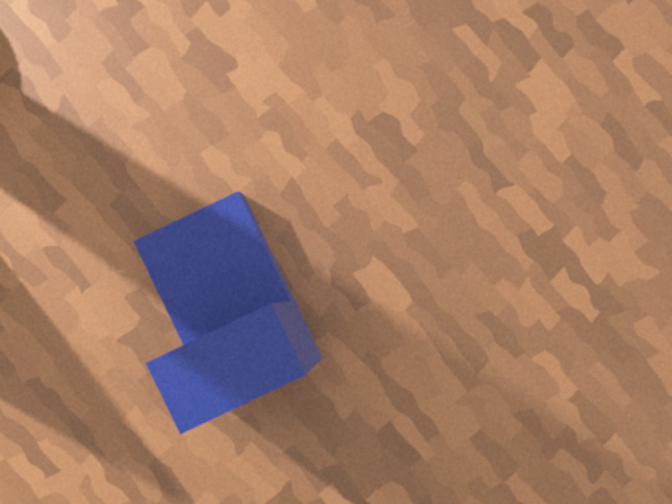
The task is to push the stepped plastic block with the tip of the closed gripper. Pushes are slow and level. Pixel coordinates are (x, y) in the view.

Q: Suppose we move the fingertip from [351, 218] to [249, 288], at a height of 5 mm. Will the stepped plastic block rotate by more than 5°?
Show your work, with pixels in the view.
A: In the view, it goes mostly left.
The center of mass is at [235, 333]. Projected to the push's height, it's at [245, 330].
The push's line passes above the center of mass.
Pushing left, above the center of mass, turns it counterclockwise.
Answer: Yes.
